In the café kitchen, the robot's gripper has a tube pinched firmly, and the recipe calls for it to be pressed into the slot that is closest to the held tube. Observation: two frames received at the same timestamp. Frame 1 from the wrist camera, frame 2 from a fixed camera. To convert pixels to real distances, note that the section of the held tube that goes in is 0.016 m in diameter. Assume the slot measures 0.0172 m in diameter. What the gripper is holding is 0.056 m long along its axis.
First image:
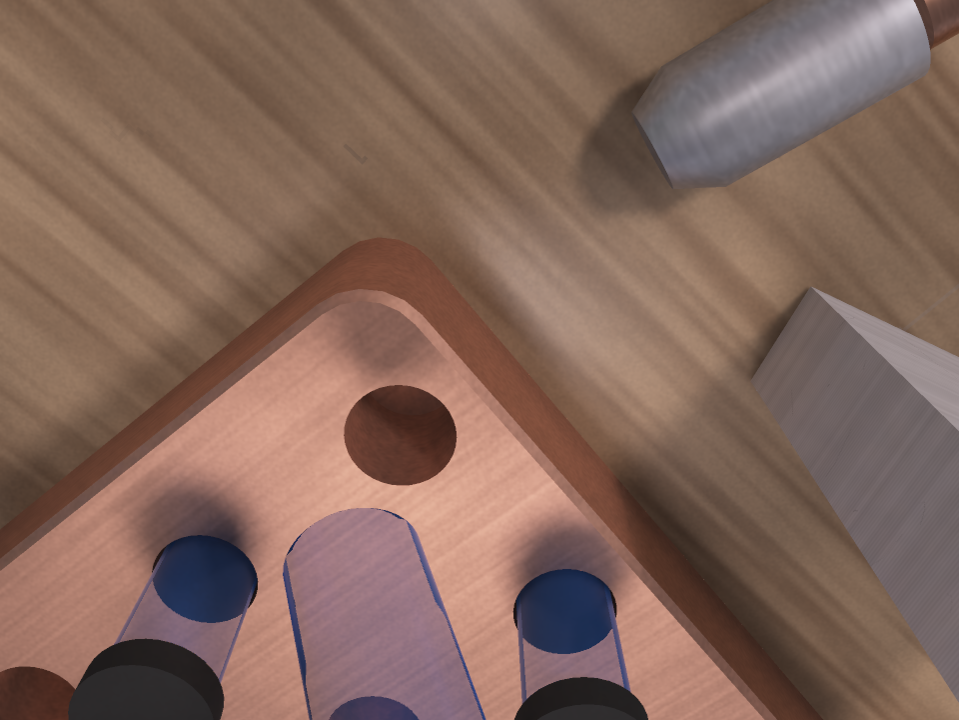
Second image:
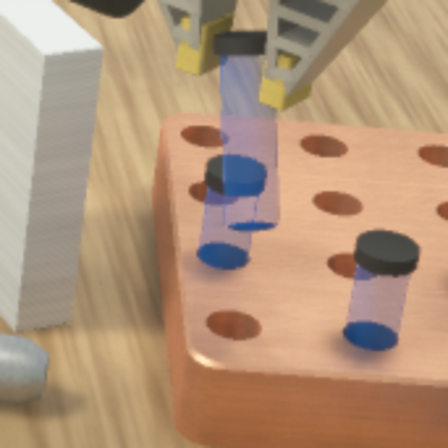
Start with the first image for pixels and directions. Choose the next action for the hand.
Swing the tube's tail end 19 degrees left and 5 degrees closer to the camera, pivoting on its tip. Move the tube 3 mm right and 3 mm farther from the camera. Then guide it straight in.

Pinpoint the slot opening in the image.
(400, 436)

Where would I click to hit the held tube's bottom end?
(351, 557)

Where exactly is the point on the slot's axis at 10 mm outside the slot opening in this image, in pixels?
(394, 468)

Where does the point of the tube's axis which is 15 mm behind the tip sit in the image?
(378, 655)

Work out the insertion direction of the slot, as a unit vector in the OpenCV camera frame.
[0.00, -0.39, 0.92]

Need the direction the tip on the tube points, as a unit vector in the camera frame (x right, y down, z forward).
[-0.29, -0.50, 0.81]

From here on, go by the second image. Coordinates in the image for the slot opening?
(233, 325)

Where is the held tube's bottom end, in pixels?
(252, 226)

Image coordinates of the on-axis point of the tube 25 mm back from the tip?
(249, 141)

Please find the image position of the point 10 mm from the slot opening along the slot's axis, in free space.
(238, 296)

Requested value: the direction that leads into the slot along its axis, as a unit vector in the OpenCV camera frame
[-0.10, 0.86, 0.50]

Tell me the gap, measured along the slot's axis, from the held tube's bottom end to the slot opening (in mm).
36

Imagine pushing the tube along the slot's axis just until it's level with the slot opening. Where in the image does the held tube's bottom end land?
(234, 332)

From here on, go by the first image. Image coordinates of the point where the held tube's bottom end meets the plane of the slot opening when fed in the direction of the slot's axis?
(381, 417)
